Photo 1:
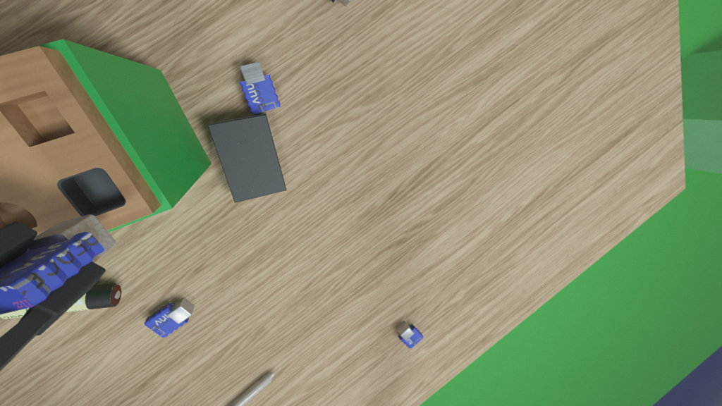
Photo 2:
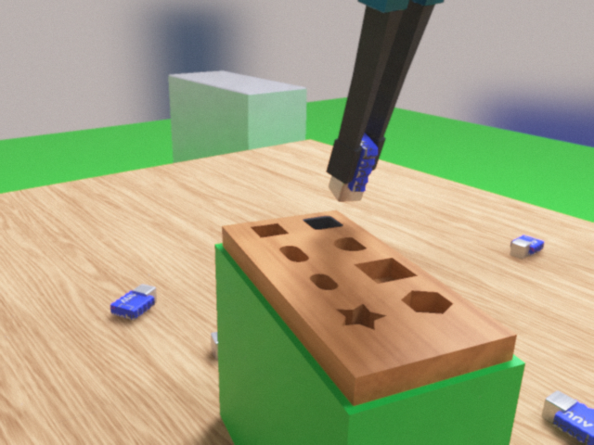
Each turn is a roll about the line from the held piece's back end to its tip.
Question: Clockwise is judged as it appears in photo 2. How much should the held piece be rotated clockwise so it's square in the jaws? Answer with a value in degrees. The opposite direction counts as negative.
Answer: -28
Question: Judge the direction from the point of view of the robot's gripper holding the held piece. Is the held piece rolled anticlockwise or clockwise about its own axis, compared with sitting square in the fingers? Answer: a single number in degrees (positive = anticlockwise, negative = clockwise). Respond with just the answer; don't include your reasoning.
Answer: -28
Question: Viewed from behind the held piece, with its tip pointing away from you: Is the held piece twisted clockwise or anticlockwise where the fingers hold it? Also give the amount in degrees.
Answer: Clockwise, 28°
